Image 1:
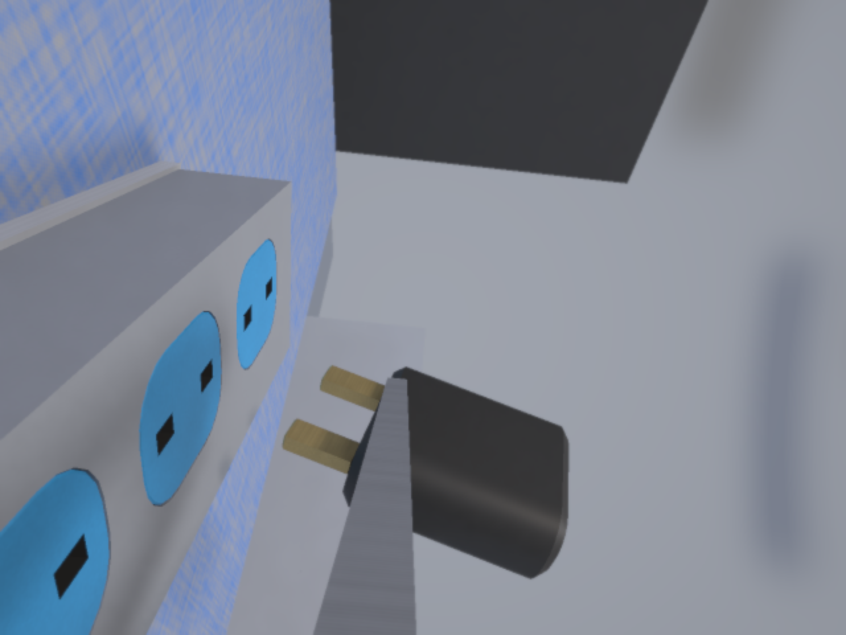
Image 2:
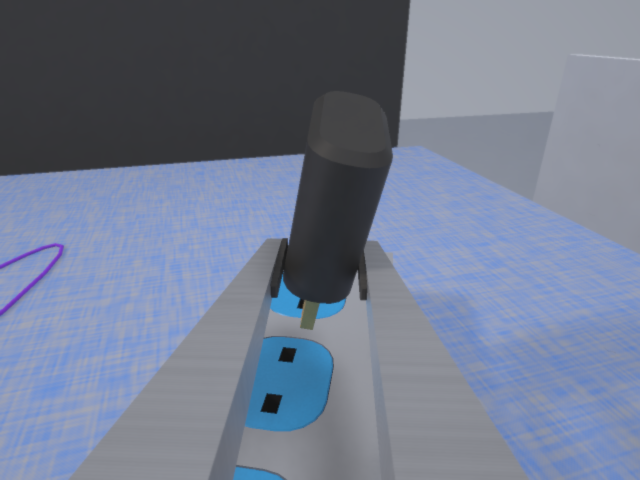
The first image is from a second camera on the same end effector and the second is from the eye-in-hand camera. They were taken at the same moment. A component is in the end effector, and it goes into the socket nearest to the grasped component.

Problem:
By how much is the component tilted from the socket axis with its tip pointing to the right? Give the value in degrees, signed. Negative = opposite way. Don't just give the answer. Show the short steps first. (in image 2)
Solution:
Tip at [309, 297]
50 mm back along its center line: [341, 164]
If it were straight, that would be at [309, 148]
The difference has a component of 29.6 px to the right
At about 3.68 px/mm, that's 29.6 / 3.68 = 8.0 mm
Its tail end leans asin(8.0 / 50) = 9° that way, so its tip points to the left
Answer: -9
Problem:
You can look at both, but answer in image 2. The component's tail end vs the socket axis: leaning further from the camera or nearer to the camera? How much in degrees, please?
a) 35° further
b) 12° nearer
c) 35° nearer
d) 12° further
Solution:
b
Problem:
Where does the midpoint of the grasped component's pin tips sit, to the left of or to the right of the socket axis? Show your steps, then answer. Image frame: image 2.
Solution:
Tip at [309, 297], socket at [280, 377]
Gap along the axis ≈ 22.3 mm
Pushed straight in, it lands at [309, 349]
Its miss has a component of 30.1 px to the right
Scale that way ≈ 2.94 px/mm
Offset = 30.1 / 2.94 = 10.2 mm
Answer: Right
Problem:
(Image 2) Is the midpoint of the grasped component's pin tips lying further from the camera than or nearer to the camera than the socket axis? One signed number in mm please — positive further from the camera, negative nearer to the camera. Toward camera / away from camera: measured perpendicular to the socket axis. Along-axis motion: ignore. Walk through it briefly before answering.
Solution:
Image 2: tip at [309, 297], socket at [280, 377]
Image 1: tip at [307, 402], socket at [187, 402]
Let g be the gap along the axis, d the offset away from image 2's camera, and s the offset to the right in image 2
s ≈ 10.2 mm
In image 2 it looks 24.6 mm out along the axis: 0.72 g + 0.69 d - 0.03 s = 24.6
In image 1 it looks -2.7 mm across the axis (down is positive): -0.74 d + 0.67 s = -2.7
Solving: g = 22.2 mm, d = 12.9 mm
Answer: +12.9
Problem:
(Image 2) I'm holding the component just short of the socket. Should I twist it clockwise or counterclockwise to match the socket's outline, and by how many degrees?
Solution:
Clockwise, 7 degrees.
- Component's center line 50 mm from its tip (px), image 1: [503, 479]
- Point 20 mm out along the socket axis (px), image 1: [283, 411]
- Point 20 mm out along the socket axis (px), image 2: [278, 328]
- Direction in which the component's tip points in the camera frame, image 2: [-0.18, 0.77, 0.61]
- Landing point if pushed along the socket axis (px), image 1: [214, 393]
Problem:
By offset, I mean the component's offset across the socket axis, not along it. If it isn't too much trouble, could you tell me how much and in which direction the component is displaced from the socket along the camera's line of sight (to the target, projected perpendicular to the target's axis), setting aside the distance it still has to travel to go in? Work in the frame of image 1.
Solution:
16.2 mm away from the camera
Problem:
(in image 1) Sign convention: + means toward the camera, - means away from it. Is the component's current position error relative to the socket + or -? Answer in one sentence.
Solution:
The error is -.
